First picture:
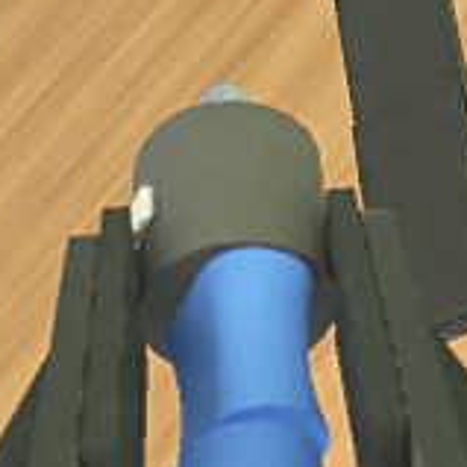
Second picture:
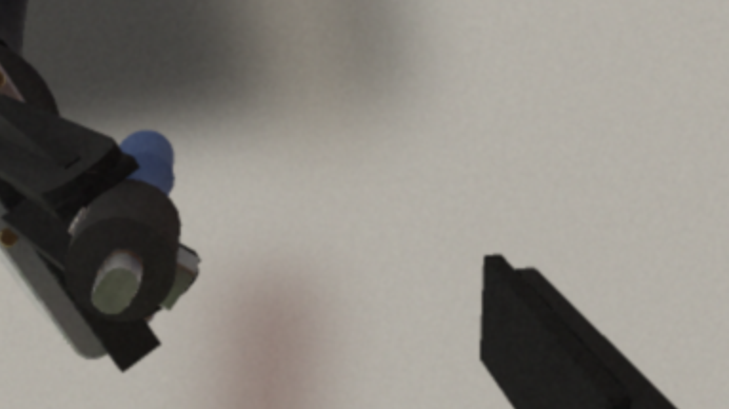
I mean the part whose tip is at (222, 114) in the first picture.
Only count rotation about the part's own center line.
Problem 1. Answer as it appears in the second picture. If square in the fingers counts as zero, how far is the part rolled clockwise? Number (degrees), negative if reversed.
-26

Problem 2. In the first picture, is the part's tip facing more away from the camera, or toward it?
away
